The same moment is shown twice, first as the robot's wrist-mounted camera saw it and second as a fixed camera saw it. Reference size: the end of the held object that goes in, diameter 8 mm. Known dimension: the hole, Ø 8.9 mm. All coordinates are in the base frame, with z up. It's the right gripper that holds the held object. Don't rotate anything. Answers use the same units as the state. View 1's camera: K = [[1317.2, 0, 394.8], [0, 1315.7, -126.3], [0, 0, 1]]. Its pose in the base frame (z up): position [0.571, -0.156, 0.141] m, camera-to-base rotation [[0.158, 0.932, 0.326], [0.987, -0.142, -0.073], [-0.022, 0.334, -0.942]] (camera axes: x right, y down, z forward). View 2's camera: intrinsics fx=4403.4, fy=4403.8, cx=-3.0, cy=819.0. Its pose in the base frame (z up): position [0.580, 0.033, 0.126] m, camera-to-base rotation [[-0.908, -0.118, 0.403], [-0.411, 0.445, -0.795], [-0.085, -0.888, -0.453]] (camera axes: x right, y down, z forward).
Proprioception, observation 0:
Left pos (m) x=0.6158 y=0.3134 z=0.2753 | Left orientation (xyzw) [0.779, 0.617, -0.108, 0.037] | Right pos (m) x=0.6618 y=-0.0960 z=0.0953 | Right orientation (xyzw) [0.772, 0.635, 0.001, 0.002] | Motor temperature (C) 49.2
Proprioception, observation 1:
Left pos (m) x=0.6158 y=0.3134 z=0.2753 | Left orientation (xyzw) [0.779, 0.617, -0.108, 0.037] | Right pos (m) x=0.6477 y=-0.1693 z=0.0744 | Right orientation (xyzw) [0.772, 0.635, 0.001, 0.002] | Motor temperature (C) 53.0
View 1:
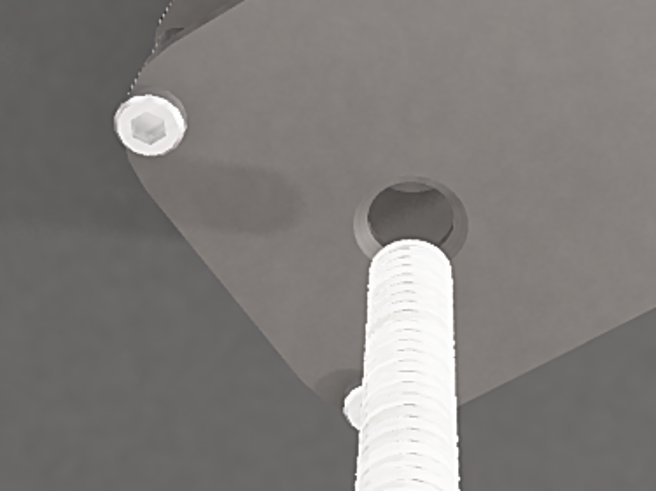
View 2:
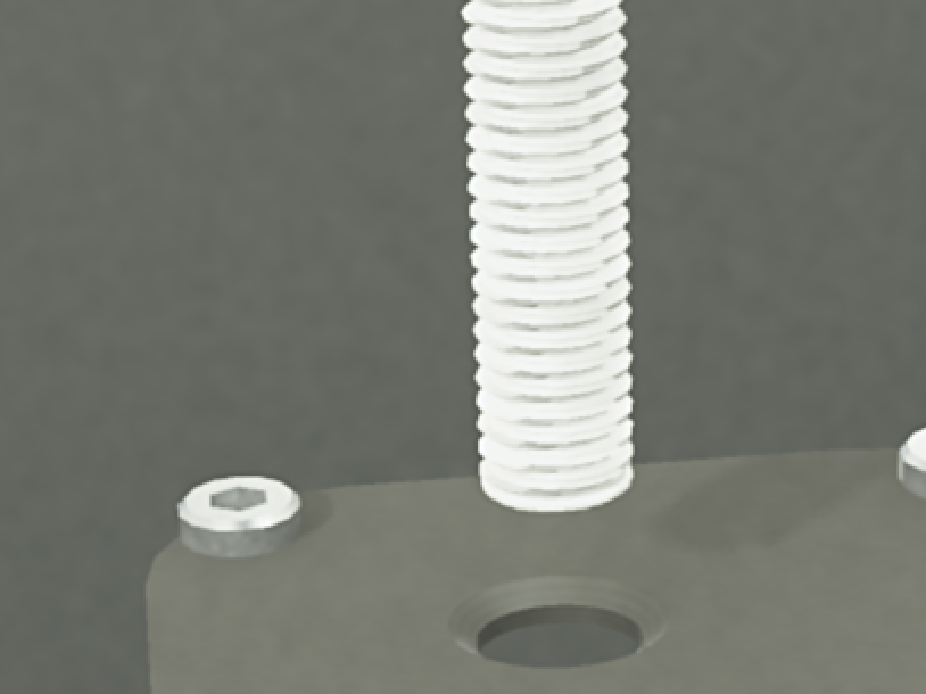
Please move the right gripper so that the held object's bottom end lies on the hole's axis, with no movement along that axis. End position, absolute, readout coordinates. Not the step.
x=0.6479 y=-0.1694 z=0.0744

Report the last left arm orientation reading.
[0.779, 0.617, -0.108, 0.037]

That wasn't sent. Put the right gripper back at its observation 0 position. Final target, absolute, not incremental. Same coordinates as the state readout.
x=0.6618 y=-0.0960 z=0.0953
